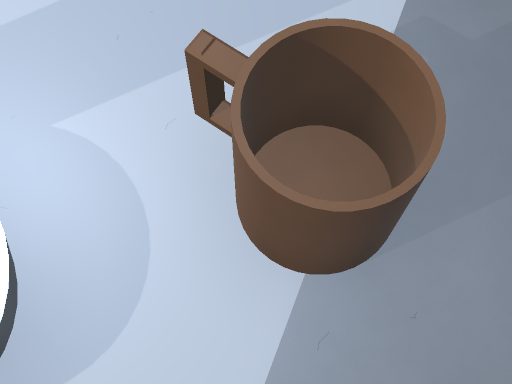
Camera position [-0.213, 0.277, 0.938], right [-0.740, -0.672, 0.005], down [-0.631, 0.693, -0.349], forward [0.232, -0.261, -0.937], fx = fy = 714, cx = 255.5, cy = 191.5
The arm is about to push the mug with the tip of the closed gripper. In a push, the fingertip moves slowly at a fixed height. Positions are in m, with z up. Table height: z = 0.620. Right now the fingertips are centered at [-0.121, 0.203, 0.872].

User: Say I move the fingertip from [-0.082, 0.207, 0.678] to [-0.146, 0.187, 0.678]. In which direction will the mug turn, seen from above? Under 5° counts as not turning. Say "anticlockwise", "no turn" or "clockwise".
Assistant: anticlockwise
